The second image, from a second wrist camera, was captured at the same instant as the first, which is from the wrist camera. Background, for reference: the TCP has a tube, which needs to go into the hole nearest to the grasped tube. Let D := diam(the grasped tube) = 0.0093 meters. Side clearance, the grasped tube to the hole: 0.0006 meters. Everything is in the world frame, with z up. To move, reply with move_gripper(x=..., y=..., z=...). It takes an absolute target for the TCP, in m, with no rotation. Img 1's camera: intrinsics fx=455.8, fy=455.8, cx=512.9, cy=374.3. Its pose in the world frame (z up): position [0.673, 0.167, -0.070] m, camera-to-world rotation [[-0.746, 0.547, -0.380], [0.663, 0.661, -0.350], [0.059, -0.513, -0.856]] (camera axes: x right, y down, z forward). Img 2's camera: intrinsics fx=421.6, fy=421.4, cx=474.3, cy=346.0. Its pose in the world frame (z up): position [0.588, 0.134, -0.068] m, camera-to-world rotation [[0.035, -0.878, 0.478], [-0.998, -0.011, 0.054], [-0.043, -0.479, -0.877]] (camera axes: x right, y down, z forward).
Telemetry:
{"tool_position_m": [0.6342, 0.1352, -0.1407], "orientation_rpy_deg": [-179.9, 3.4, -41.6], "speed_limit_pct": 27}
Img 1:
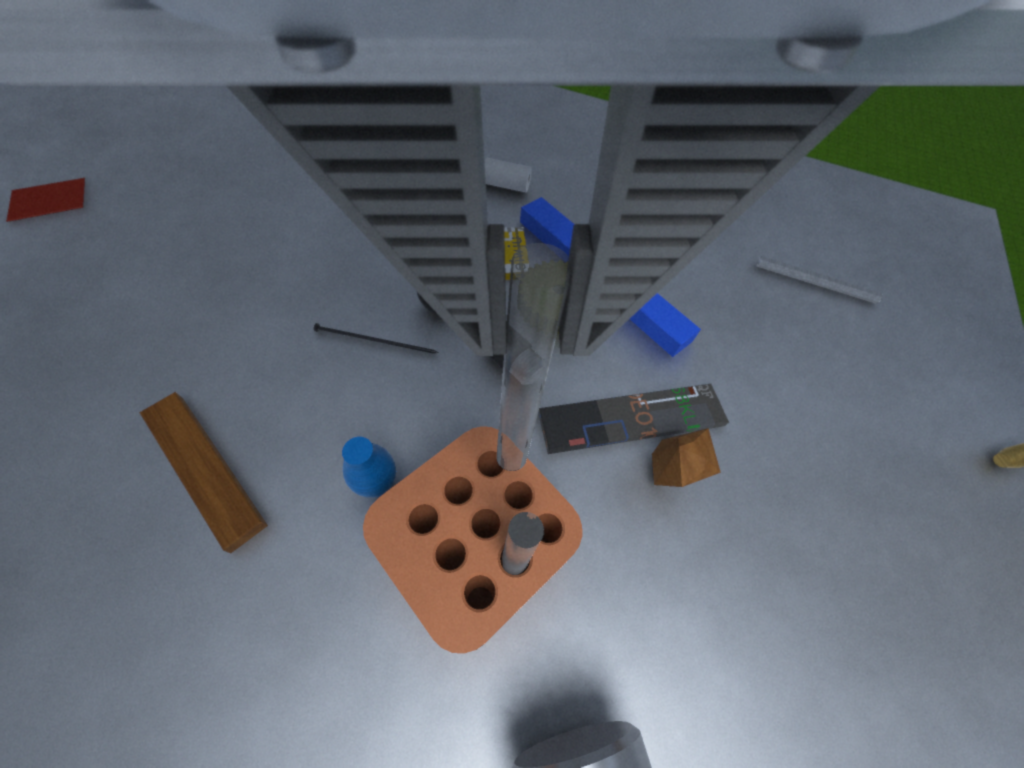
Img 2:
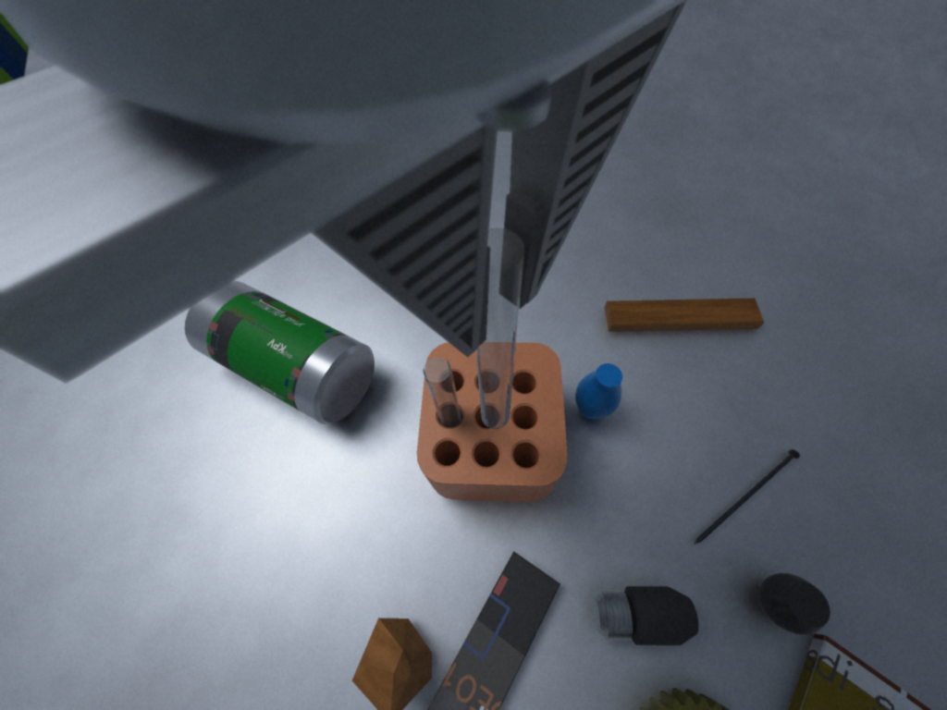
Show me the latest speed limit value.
27%
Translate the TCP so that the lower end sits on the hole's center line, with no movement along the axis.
move_gripper(x=0.6311, y=0.1388, z=-0.1407)
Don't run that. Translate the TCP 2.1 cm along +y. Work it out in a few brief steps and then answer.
Now at [0.6342, 0.1352, -0.1407]
Move by [0.0000, 0.0210, 0.0000]
x: 0.6342 + 0.0000 = 0.6342
y: 0.1352 + 0.0210 = 0.1562
z: -0.1407 + 0.0000 = -0.1407
Answer: move_gripper(x=0.6342, y=0.1562, z=-0.1407)
